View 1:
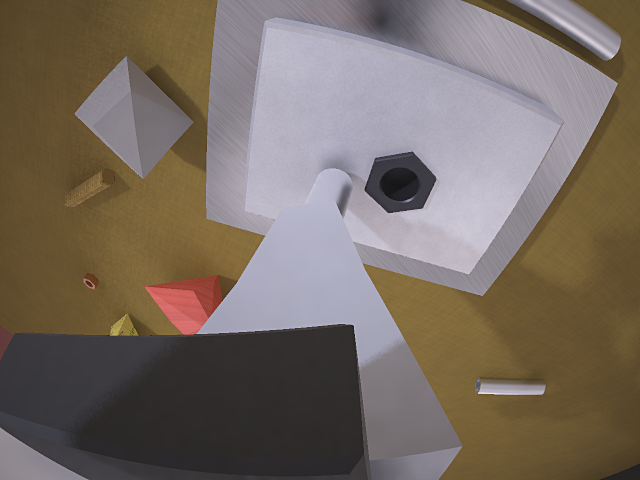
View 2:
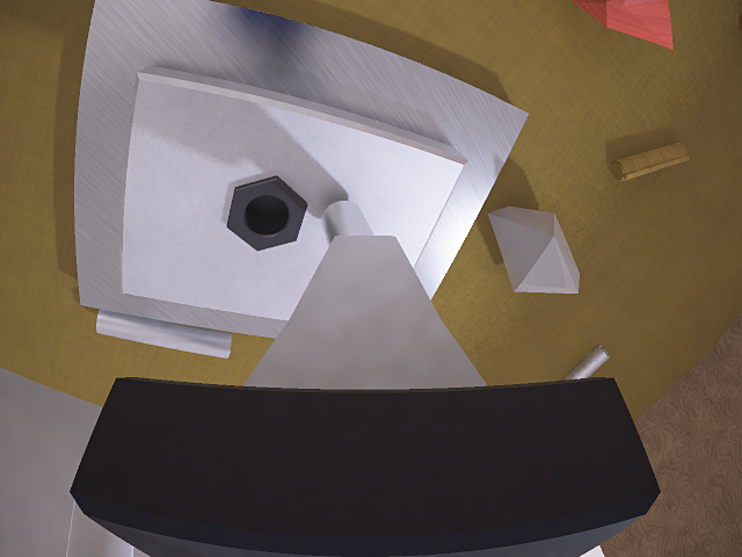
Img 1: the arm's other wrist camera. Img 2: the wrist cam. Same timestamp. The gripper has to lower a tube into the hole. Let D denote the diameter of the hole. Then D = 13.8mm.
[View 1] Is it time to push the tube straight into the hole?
No. Swing the tube's rear end 3° right, pivoting on its leading end. Shift the tube 23.1 mm right and 1.7 mm closer to the camera. Then guide it straight in.
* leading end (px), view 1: (334, 184)
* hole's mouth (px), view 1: (400, 185)
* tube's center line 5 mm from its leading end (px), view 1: (331, 192)
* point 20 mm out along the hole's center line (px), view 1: (400, 220)
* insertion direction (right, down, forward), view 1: [0.19, -0.64, 0.75]
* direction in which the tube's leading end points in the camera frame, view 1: [0.25, -0.64, 0.73]
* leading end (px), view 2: (342, 219)
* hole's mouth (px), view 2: (266, 216)
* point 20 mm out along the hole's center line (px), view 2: (265, 253)
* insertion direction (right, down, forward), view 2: [-0.19, -0.59, 0.78]
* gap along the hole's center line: 2.5 mm
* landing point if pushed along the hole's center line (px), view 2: (340, 216)
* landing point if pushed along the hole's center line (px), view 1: (335, 181)
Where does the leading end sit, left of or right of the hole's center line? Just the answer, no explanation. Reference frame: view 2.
right
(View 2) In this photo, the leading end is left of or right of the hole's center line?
right
